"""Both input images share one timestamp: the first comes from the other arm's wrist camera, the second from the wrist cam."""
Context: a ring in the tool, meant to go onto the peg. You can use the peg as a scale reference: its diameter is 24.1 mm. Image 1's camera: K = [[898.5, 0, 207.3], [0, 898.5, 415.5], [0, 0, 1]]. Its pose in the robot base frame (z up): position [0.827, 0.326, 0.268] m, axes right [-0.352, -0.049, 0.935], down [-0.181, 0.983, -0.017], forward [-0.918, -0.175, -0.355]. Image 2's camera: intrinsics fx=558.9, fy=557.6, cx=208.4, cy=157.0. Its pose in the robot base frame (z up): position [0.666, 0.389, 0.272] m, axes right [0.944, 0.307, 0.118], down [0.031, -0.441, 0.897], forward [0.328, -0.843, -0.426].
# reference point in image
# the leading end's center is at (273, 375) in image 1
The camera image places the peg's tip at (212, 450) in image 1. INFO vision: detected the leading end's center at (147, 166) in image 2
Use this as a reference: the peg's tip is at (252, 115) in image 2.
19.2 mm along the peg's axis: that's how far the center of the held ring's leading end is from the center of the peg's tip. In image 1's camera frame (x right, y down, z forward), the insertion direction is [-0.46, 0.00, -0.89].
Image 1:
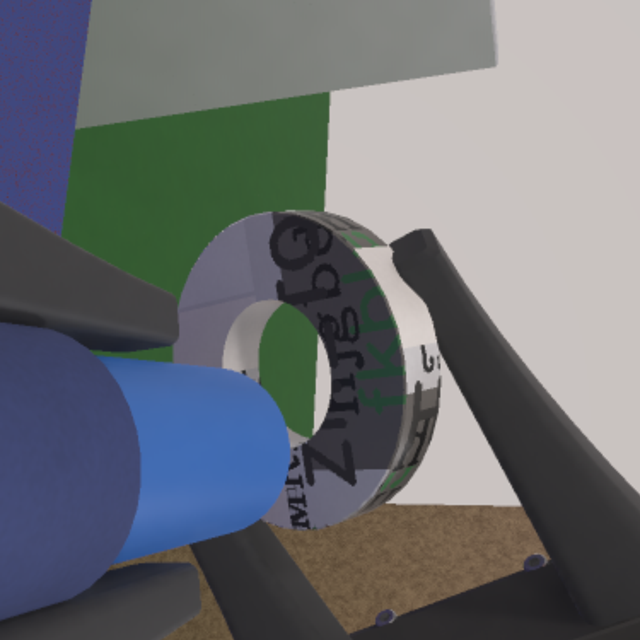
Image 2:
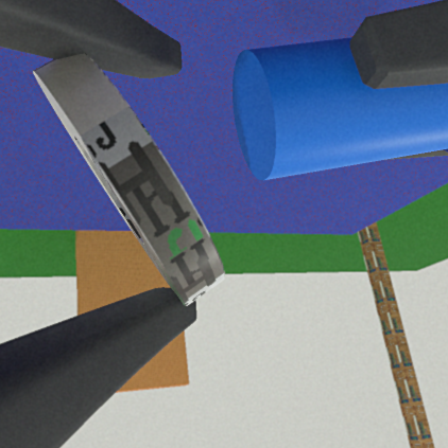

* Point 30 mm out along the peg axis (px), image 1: (291, 444)
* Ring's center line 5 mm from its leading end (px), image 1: (294, 371)
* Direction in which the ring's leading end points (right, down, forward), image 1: [-0.75, 0.16, -0.65]
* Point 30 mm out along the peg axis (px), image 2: (86, 139)
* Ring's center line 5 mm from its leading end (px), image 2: (125, 180)
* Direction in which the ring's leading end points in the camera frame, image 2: [0.82, -0.53, 0.21]
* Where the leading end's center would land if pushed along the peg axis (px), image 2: (242, 151)
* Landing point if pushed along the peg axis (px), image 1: (220, 370)
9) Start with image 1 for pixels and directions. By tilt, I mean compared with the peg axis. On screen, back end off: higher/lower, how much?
Higher, 9°
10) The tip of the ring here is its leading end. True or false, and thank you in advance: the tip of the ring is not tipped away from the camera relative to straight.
False
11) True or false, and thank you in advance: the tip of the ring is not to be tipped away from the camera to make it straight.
True
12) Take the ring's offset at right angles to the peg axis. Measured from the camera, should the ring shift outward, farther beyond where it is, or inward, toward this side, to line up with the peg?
Outward
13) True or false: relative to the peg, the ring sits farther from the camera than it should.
False
